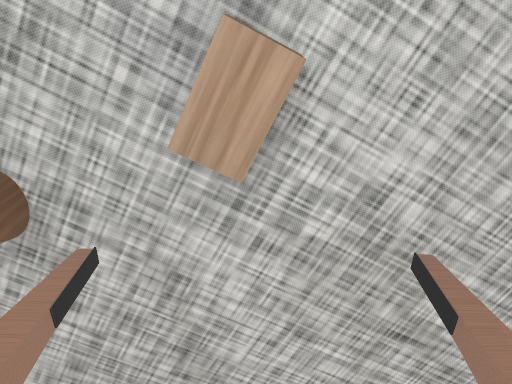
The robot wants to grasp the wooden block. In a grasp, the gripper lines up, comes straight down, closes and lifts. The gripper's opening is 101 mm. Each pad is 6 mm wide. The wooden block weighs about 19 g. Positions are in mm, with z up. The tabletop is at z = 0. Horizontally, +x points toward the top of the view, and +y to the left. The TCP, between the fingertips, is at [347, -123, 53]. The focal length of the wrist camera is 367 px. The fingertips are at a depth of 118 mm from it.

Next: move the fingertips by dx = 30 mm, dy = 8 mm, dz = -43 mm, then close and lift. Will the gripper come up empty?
No.

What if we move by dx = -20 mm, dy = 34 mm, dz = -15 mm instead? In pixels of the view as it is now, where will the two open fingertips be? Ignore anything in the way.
[34, 274] and [299, 279]

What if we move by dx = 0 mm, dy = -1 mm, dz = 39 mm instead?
[32, 358] and [482, 365]

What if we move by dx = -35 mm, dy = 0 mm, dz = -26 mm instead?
[137, 286] and [373, 290]

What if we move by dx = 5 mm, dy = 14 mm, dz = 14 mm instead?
[26, 267] and [385, 274]
